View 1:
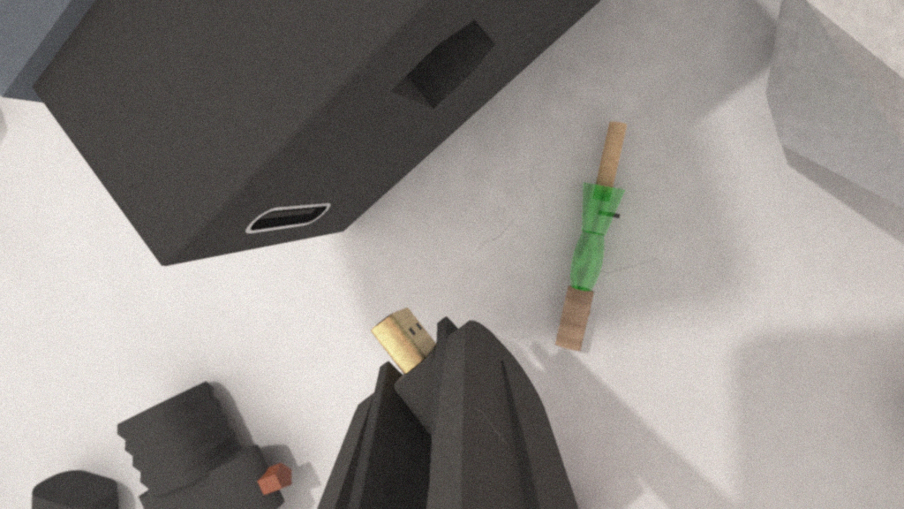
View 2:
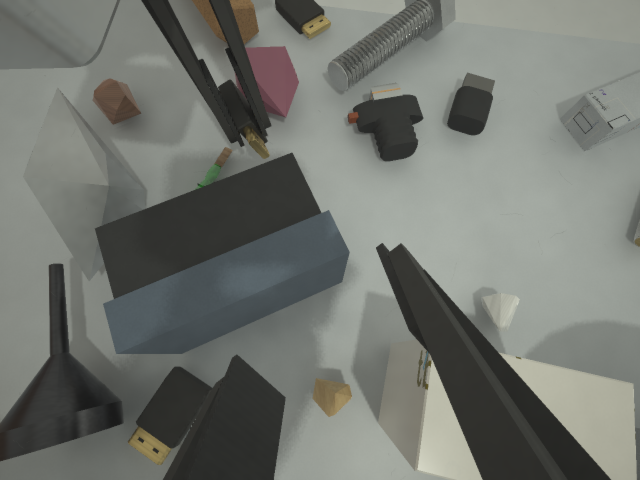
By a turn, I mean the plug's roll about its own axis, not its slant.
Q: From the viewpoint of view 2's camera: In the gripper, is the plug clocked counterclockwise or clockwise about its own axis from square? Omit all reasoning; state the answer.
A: Counterclockwise
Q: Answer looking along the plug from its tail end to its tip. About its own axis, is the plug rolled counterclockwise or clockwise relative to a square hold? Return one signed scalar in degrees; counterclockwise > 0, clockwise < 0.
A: -10.7
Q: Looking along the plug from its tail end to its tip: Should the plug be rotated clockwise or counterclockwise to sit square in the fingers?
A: Counterclockwise
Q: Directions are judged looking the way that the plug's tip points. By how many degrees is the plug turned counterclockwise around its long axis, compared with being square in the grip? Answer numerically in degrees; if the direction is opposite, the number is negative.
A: -10.7
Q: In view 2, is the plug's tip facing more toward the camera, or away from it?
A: Toward
